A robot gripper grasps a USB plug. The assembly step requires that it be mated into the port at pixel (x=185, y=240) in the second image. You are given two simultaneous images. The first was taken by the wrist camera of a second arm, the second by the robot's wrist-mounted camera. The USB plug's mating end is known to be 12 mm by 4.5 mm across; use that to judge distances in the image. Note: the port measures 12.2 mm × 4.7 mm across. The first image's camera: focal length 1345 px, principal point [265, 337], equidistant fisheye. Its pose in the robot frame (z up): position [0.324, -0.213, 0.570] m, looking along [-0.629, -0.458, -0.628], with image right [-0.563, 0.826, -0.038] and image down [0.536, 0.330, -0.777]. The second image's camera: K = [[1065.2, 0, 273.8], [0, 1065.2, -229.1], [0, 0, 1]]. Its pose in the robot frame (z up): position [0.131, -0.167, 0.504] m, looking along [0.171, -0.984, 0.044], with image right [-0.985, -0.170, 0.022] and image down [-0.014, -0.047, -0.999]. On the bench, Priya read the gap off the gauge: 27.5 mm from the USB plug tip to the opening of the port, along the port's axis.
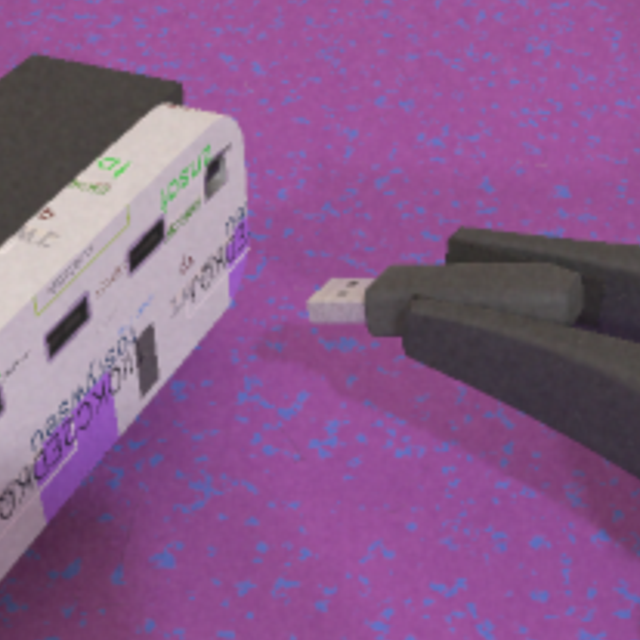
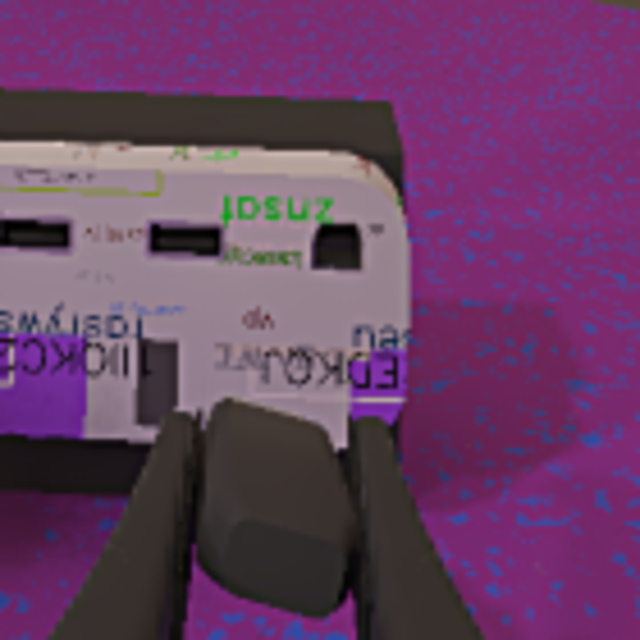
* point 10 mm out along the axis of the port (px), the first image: [194, 258]
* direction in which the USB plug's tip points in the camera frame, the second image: [-0.06, 0.28, 0.96]
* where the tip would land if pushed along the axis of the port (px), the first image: [191, 265]

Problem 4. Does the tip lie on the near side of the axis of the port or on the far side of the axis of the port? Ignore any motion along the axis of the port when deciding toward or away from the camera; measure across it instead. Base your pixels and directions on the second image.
far side

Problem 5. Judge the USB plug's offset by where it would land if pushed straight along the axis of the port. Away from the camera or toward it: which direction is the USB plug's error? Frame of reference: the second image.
Away from the camera.
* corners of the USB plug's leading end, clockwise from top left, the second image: [224, 392], [305, 415], [297, 450], [216, 427]
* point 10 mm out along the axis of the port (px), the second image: [177, 264]

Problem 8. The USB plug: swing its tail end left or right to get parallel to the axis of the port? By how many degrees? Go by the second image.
left, 3 degrees

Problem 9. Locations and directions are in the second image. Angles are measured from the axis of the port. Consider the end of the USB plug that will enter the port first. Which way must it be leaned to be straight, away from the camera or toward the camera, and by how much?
Toward the camera, 15°

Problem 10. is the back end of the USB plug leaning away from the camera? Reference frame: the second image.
no
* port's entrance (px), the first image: [146, 245]

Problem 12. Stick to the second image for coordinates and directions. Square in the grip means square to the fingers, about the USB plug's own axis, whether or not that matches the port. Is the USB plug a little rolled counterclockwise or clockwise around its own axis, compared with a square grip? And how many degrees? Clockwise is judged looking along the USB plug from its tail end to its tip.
clockwise, 14 degrees
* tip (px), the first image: [320, 300]
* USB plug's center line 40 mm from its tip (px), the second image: [278, 534]
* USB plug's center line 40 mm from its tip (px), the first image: [528, 300]

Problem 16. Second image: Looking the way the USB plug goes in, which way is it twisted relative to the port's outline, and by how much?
Clockwise, 14°
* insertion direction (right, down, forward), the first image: [-0.89, -0.26, 0.37]
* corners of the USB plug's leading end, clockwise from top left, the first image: [306, 300], [331, 278], [334, 300], [309, 323]
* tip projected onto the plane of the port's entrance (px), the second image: [269, 329]
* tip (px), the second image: [261, 421]

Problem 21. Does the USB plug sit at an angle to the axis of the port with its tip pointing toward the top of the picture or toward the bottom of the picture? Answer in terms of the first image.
down
